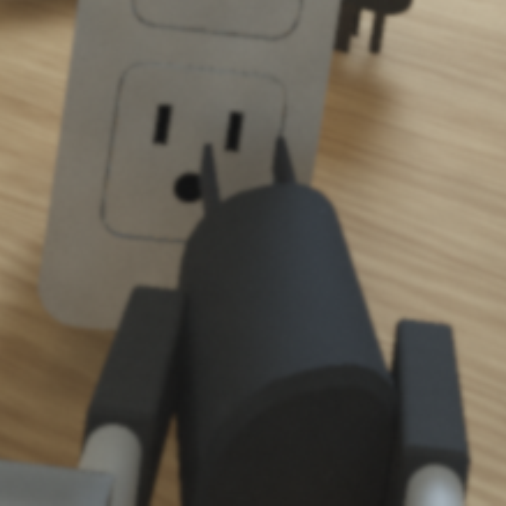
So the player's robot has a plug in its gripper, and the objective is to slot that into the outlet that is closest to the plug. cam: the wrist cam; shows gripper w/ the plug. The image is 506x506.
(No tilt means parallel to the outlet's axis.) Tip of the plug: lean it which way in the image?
Right

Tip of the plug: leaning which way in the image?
Left

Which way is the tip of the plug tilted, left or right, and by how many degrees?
Left, 14 degrees

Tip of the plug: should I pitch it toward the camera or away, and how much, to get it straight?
Away, 3°

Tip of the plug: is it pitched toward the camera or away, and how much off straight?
Toward, 3°

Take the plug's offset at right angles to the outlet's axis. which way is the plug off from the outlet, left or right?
right

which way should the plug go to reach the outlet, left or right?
left

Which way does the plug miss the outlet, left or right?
right

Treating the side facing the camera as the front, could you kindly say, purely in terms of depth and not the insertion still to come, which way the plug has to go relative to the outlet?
Toward the front

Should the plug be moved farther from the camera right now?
No
